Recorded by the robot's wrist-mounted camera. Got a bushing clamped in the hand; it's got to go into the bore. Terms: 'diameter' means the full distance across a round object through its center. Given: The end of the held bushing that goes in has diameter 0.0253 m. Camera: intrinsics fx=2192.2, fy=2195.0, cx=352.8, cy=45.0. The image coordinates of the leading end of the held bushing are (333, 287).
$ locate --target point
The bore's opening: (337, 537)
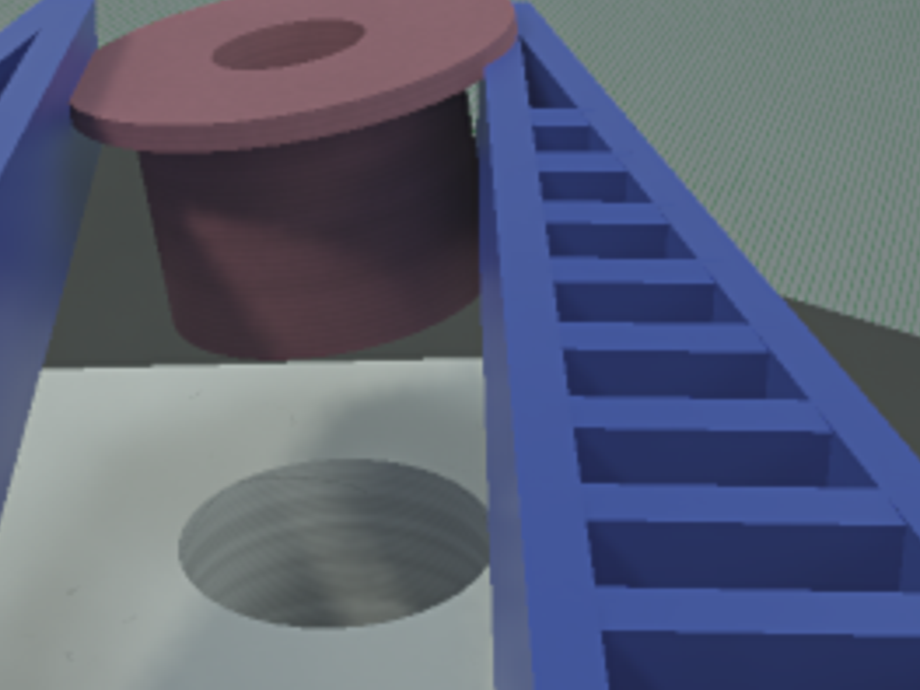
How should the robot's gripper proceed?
Swing the bushing's rear end 7 degrees right and 2 degrees closer to the camera, pivoting on its leading end. Move the bushing 1 mm left and 1 mm closer to the camera. Then guide it straight in.
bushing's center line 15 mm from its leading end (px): (299, 104)
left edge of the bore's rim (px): (178, 545)
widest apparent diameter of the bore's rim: 318 px
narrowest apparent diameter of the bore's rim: 168 px
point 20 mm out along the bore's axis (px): (326, 310)
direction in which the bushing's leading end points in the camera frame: [0.17, 0.95, 0.28]
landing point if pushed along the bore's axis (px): (344, 533)
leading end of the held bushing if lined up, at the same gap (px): (325, 290)
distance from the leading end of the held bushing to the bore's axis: 1 mm
